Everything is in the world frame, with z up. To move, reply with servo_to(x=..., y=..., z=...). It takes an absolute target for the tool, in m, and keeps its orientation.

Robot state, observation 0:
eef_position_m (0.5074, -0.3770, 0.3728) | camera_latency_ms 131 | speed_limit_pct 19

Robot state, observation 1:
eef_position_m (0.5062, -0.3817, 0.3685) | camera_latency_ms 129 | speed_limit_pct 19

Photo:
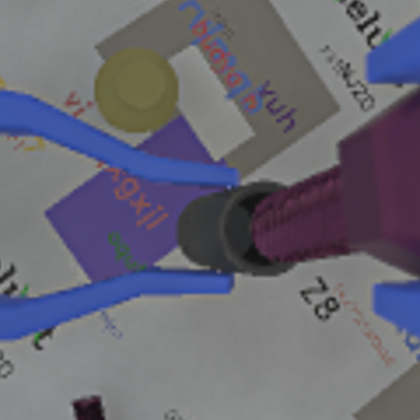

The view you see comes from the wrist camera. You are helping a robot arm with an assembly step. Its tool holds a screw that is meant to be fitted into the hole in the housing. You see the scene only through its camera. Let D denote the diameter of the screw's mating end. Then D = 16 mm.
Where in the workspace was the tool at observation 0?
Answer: (0.5074, -0.3770, 0.3728)
